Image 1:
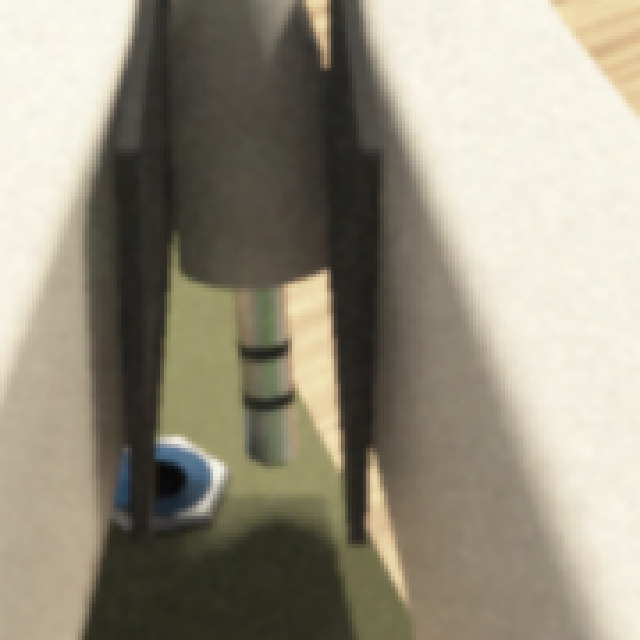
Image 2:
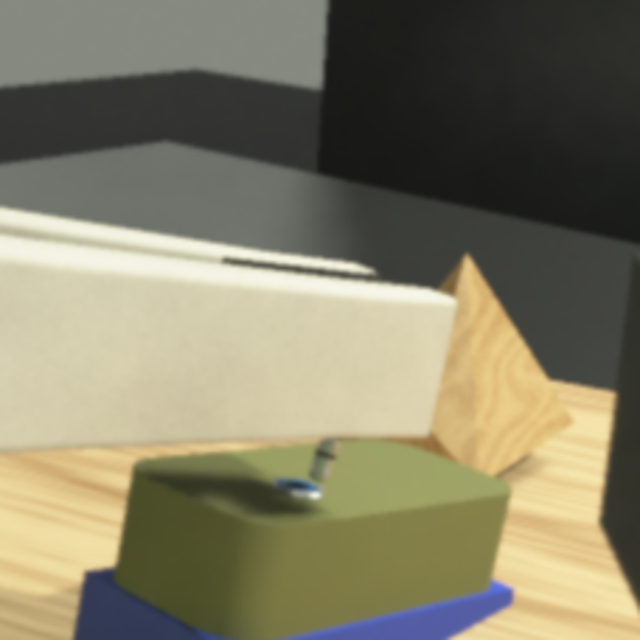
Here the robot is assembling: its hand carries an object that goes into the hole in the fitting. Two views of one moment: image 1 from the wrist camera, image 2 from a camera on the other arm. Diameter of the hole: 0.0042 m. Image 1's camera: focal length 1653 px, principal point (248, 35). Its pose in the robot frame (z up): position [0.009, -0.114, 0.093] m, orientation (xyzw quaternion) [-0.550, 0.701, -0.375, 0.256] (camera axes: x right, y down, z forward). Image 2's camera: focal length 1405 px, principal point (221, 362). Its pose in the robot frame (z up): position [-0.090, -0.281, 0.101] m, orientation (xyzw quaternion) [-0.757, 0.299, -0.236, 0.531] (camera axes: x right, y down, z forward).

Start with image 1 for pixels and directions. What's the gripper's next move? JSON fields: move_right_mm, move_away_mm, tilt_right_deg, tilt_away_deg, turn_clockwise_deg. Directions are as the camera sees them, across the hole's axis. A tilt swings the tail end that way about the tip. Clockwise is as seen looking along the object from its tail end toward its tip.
{"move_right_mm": -7.8, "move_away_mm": 2.2, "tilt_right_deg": 4, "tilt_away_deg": -12, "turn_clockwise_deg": 0}
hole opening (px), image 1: (158, 479)
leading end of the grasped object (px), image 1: (273, 458)
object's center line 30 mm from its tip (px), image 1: (238, 18)
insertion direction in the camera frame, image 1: [0.00, 0.91, 0.42]
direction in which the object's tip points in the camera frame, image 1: [0.07, 0.97, 0.22]
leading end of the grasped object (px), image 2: (316, 480)
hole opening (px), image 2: (297, 485)
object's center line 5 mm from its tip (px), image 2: (326, 452)
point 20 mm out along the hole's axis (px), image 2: (319, 375)
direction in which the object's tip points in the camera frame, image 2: [-0.32, 0.95, 0.01]
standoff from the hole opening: 3 mm
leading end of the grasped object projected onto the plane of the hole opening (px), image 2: (312, 500)
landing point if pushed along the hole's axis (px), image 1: (272, 499)
